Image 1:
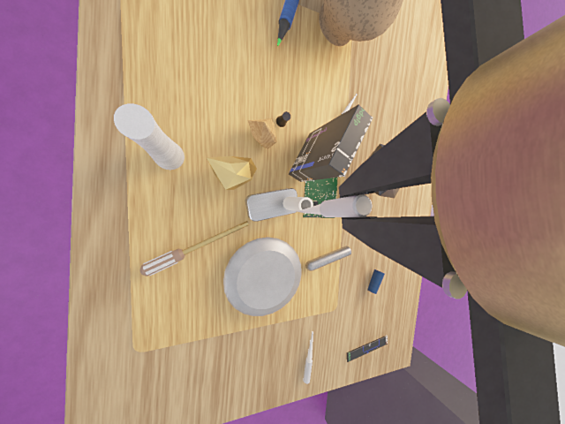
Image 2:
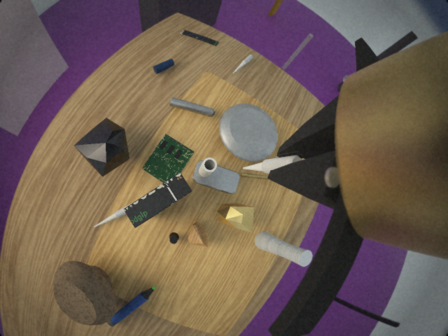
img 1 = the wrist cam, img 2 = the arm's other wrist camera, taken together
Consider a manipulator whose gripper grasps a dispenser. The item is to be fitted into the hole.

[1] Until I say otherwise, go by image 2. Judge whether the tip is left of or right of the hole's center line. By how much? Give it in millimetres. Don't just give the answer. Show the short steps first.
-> Tip at [243, 168], hole at [209, 164]
Gap along the axis ≈ 44.0 mm
Pushed straight in, it lands at [231, 174]
Its miss has a component of 21.4 px right
Scale that way ≈ 0.81 px/mm
Offset = 21.4 / 0.81 = 26.4 mm
Final answer: Right, 26.4 mm

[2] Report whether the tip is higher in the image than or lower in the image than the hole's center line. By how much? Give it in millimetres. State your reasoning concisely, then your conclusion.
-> Tip at [243, 168], hole at [209, 164]
Gap along the axis ≈ 44.0 mm
Pushed straight in, it lands at [231, 174]
Its miss has a component of 8.9 px down in the image
Scale that way ≈ 0.82 px/mm
Offset = 8.9 / 0.82 = 10.9 mm
Final answer: Lower, 10.9 mm

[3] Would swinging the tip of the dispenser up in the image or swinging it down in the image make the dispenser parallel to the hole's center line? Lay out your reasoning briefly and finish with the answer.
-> Tip at [243, 168]
50 mm back along its center line: [269, 166]
If it were straight, that would be at [267, 155]
The difference has a component of 10.1 px down in the image
At about 1.38 px/mm, that's 10.1 / 1.38 = 7.3 mm
Its tail end leans asin(7.3 / 50) = 8° that way, so its tip points up in the image
Final answer: Down

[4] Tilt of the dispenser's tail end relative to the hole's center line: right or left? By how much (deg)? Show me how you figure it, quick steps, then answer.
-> Tip at [243, 168]
50 mm back along its center line: [269, 166]
If it were straight, that would be at [267, 155]
The difference has a component of 1.9 px right
At about 1.23 px/mm, that's 1.9 / 1.23 = 1.5 mm
Its tail end leans asin(1.5 / 50) = 2° that way, so its tip points left
Final answer: Right, 2°

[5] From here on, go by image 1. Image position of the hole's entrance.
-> [306, 205]

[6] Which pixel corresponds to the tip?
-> [300, 211]

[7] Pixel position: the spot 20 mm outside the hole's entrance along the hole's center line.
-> [315, 206]

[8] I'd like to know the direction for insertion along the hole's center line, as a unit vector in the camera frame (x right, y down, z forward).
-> [-0.36, -0.09, 0.93]

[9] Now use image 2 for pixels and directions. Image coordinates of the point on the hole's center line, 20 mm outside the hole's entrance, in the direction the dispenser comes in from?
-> [212, 161]

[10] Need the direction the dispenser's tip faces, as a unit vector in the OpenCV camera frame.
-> [-0.26, 0.03, 0.96]

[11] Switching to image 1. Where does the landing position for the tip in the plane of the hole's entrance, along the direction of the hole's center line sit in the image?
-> [281, 207]

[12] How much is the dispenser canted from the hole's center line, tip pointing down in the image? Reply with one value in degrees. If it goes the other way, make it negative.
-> 6

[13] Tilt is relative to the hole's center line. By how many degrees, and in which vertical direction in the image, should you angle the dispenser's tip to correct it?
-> 6° up

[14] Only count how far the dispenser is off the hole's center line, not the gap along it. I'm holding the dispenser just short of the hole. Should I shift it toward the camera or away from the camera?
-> I should shift it away from the camera.

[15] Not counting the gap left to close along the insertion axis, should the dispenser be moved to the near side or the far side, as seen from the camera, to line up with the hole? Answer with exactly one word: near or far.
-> far

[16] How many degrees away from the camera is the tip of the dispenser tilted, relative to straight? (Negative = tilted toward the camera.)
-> 6°
